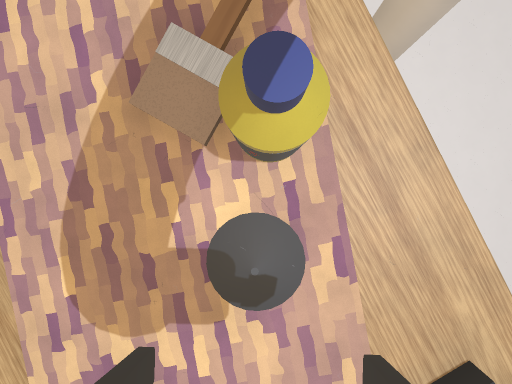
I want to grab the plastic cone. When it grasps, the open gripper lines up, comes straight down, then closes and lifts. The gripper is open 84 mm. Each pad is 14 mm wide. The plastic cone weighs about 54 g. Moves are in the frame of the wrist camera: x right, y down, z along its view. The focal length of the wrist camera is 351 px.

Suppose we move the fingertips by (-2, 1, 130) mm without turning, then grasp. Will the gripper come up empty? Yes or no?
Yes

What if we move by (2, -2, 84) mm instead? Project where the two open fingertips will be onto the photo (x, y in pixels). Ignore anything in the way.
(195, 297) and (325, 301)

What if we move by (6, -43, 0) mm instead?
(169, 258) and (378, 264)

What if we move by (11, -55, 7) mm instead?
(184, 227) and (382, 232)

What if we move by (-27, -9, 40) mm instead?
(125, 308) and (287, 313)

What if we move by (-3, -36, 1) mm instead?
(147, 273) and (353, 279)
